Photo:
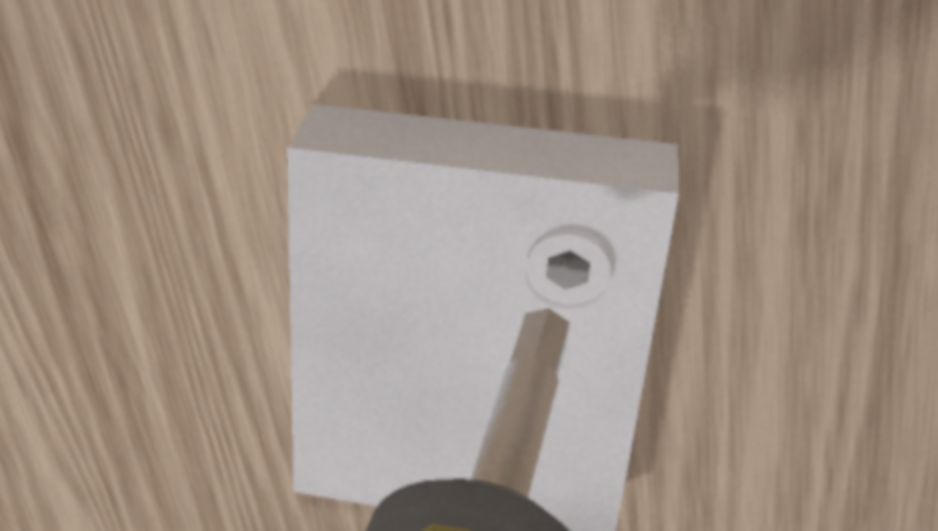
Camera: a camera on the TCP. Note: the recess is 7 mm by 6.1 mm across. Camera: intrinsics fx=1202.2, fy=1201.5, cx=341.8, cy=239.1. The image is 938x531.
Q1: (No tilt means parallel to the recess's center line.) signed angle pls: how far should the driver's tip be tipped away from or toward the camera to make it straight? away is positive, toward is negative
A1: +5.0°

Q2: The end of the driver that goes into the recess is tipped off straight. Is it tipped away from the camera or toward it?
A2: toward

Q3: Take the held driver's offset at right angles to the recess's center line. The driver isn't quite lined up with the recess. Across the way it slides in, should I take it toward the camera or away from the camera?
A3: away

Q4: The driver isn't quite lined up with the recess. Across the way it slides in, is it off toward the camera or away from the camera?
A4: toward

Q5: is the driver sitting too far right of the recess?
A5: no

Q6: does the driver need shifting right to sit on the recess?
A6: yes

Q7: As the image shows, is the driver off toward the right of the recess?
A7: No

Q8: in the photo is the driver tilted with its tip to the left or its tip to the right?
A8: right

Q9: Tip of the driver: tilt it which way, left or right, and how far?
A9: 5.4° to the left

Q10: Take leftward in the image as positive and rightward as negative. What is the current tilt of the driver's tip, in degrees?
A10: -5.4°
